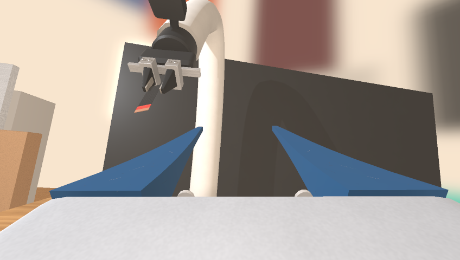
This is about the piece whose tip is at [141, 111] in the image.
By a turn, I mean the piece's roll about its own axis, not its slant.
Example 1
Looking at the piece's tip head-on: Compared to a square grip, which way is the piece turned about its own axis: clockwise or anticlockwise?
Anticlockwise
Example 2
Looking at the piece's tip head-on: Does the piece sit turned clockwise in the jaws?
No
